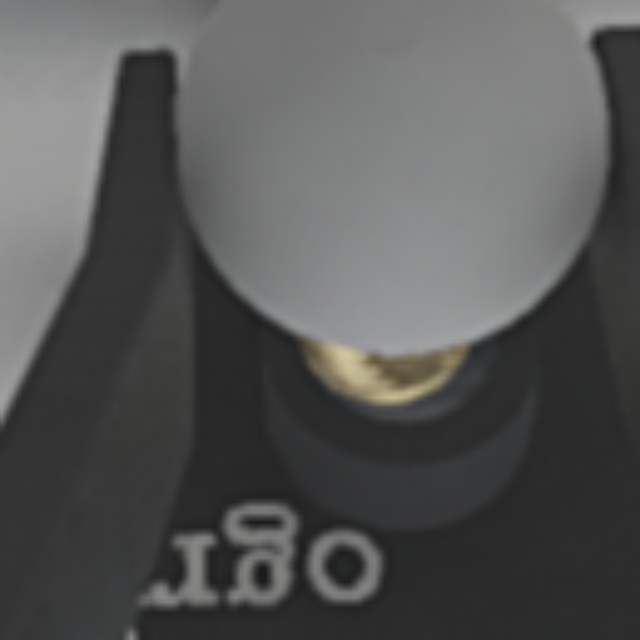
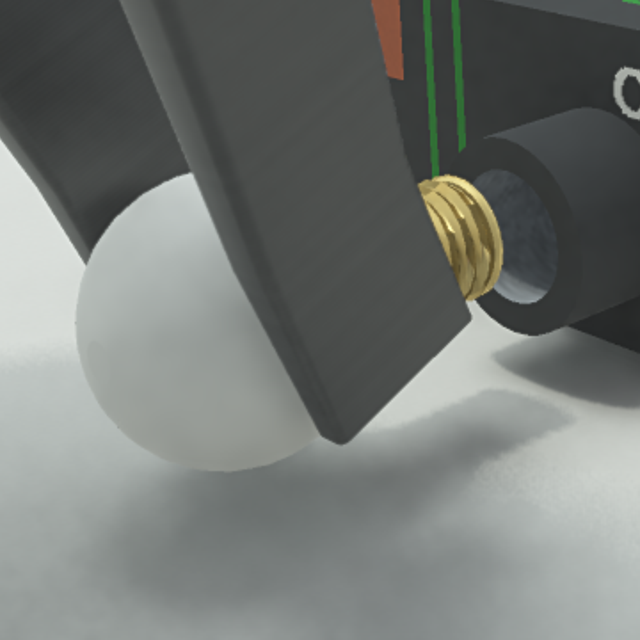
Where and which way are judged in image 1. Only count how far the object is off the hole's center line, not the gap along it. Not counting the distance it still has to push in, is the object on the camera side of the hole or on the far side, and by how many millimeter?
On the camera side, 3.1 mm.
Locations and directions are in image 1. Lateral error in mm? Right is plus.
-1.4 mm
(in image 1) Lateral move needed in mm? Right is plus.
1.4 mm
